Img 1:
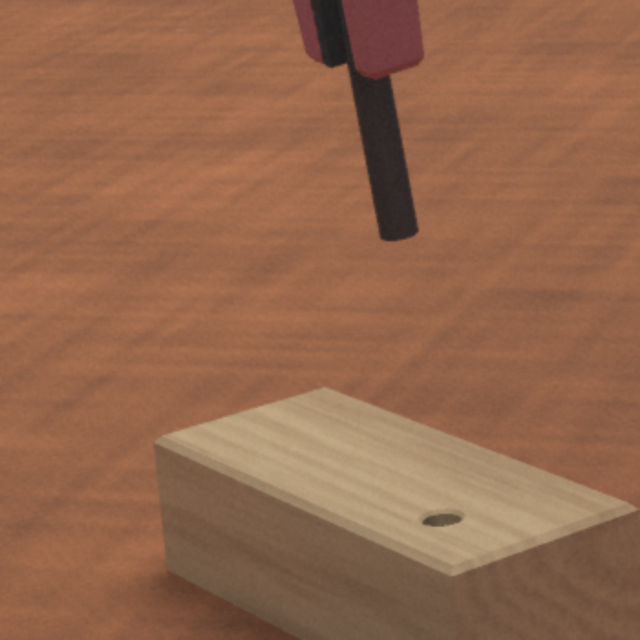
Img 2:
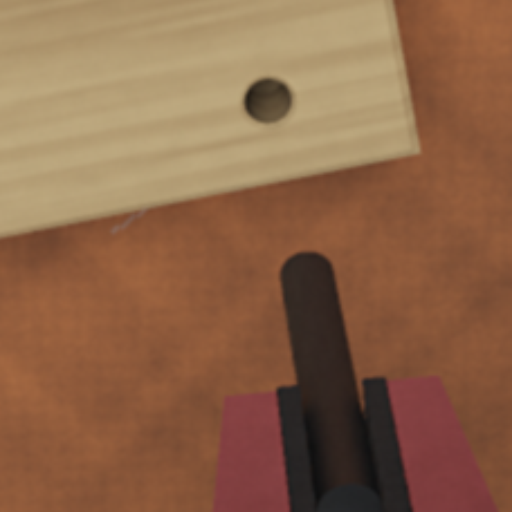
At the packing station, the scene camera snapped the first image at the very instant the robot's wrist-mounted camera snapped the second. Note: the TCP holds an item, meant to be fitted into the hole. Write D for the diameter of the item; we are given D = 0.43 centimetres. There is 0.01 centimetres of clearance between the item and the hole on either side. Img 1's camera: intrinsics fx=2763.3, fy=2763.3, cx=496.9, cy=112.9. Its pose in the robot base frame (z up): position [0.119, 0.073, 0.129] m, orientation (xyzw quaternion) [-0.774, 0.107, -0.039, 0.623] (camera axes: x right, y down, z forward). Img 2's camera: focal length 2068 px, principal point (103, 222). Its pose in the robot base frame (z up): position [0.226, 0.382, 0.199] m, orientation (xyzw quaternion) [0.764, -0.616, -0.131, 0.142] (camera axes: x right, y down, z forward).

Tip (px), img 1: (399, 234)
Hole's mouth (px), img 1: (441, 517)
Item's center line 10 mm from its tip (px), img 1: (383, 146)
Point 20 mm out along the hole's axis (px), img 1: (427, 345)
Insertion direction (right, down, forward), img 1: [0.07, 0.97, 0.22]
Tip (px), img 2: (306, 274)
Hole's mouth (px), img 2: (268, 102)
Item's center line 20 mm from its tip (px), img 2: (332, 418)
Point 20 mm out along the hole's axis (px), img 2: (279, 179)
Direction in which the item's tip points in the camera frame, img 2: [0.00, -0.48, 0.88]
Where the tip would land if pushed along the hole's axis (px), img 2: (282, 130)
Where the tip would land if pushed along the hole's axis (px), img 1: (424, 526)
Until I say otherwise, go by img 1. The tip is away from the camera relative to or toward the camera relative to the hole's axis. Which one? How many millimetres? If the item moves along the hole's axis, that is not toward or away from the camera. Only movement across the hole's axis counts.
2.3 mm toward
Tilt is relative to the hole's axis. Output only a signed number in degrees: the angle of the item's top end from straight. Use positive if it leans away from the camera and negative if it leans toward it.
-4
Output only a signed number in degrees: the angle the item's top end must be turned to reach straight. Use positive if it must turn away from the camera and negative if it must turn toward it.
4
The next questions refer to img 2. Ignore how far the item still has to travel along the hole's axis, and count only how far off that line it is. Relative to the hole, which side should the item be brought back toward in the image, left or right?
Left
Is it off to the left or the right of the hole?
right
